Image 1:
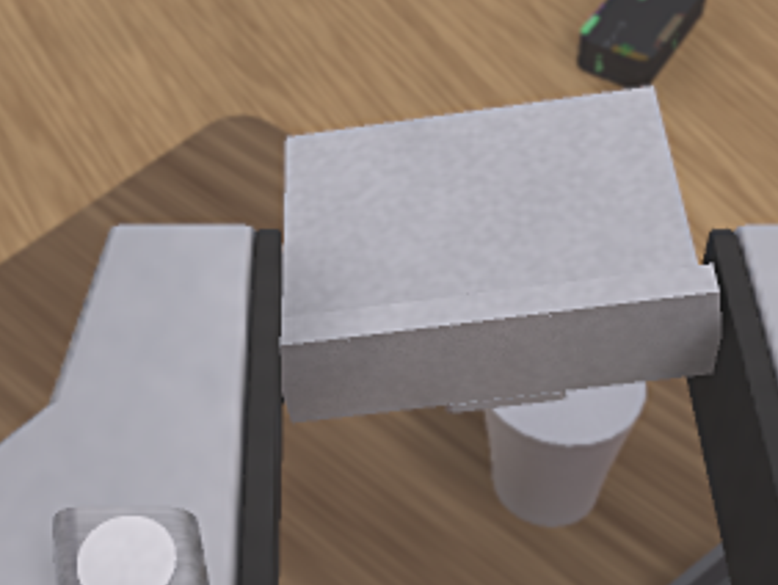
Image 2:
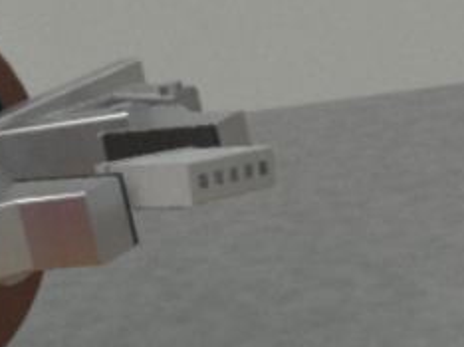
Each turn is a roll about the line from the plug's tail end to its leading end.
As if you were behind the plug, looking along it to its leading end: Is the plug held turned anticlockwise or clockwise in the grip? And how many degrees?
Anticlockwise, 11°

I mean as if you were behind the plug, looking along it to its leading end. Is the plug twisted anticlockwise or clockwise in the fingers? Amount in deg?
Anticlockwise, 11°

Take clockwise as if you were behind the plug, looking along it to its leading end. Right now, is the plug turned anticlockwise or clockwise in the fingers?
Anticlockwise
